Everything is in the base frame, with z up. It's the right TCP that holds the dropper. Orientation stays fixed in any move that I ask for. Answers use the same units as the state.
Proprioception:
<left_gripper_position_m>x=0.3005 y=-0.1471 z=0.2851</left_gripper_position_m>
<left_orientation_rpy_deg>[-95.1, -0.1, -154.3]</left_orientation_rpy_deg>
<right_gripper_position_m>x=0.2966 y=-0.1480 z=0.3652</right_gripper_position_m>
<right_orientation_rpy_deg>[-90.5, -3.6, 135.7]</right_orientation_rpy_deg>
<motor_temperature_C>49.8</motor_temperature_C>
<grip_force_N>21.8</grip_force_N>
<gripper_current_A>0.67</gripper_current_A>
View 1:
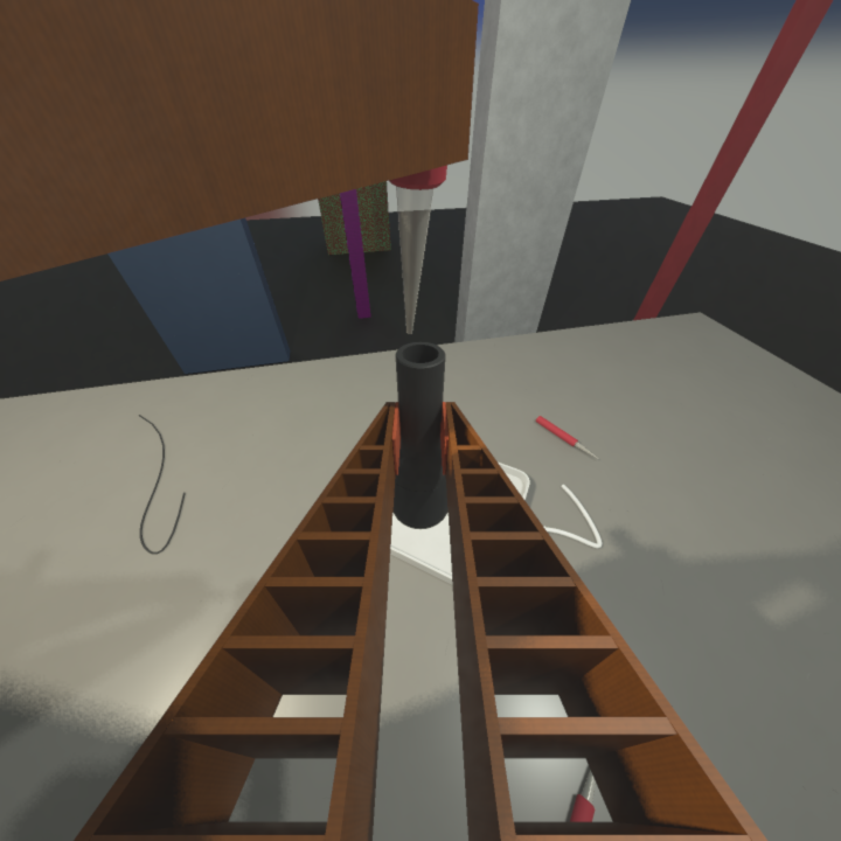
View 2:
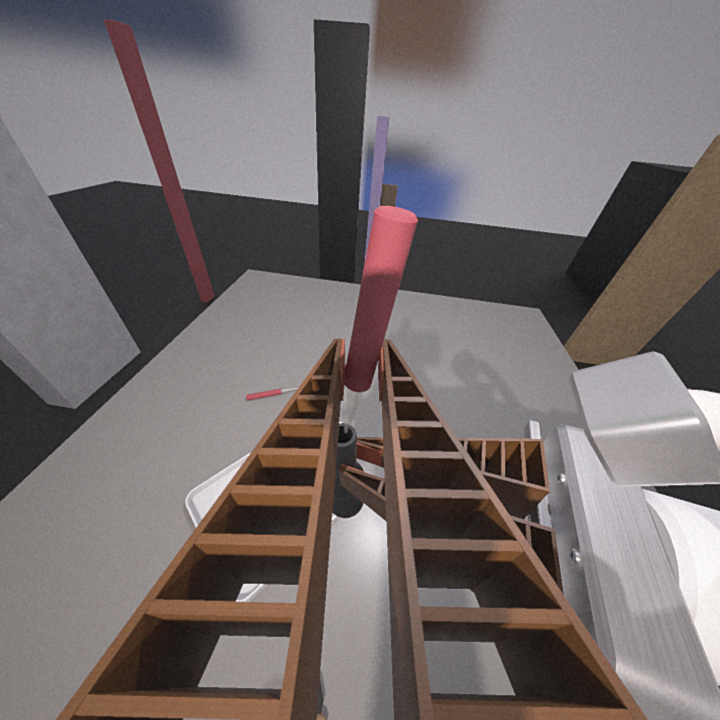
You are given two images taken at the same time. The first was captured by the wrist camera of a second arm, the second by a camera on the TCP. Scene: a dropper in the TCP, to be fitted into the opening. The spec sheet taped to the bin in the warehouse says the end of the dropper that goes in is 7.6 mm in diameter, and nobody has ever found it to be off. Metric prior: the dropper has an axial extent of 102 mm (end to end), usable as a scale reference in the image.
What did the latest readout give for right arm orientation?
[-90.5, -3.6, 135.7]
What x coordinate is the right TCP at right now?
0.2966 m
